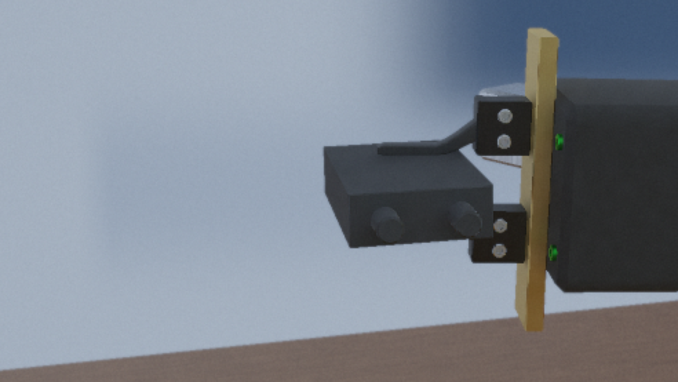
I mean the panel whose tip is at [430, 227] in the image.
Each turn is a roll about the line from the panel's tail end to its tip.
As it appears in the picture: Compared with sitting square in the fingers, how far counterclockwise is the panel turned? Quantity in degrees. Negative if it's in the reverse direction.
+3
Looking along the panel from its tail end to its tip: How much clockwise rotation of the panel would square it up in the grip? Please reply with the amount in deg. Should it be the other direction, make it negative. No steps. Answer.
-3
